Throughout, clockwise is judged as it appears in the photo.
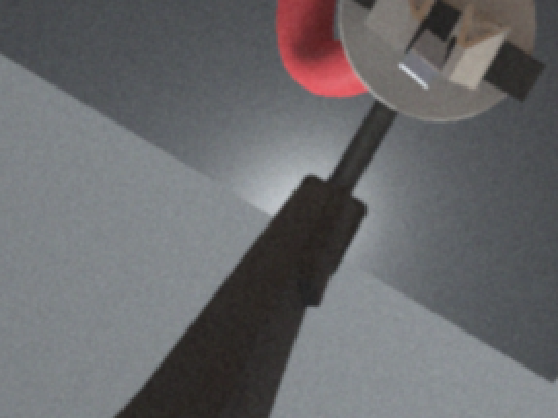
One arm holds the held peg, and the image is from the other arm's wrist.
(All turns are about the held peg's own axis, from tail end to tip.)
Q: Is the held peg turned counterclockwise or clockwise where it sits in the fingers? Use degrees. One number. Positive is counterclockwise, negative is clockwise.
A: -9
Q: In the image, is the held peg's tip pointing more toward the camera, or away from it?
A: Toward
